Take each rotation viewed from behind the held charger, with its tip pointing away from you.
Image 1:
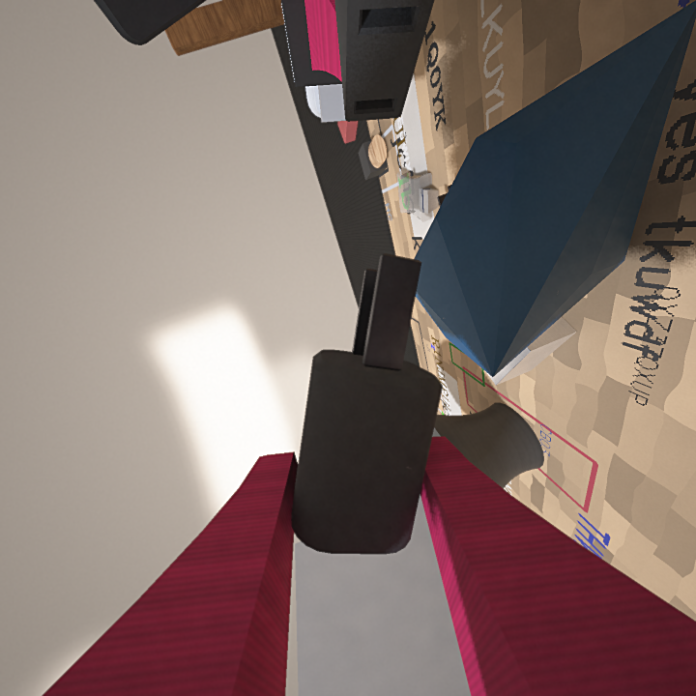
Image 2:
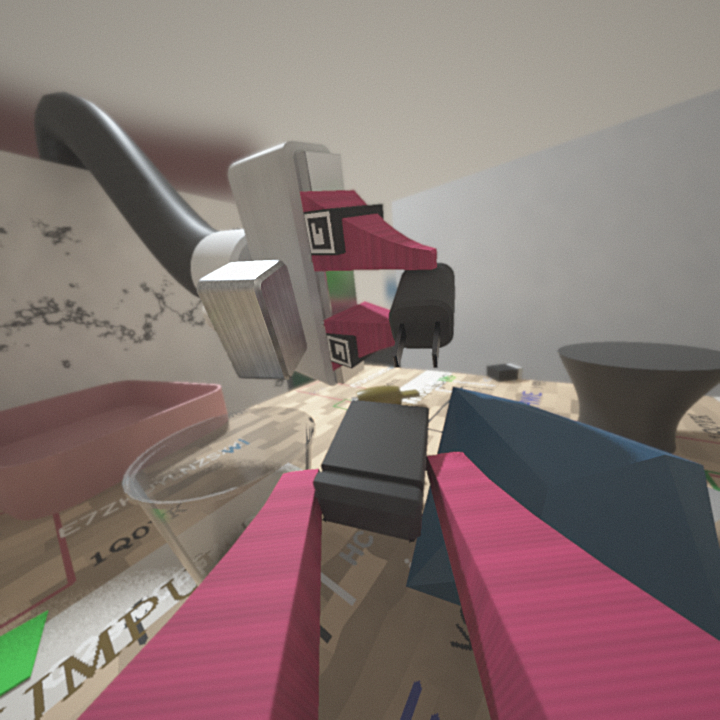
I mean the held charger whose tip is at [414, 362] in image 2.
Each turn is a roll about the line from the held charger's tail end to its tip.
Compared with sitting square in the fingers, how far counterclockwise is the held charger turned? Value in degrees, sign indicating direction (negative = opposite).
-5
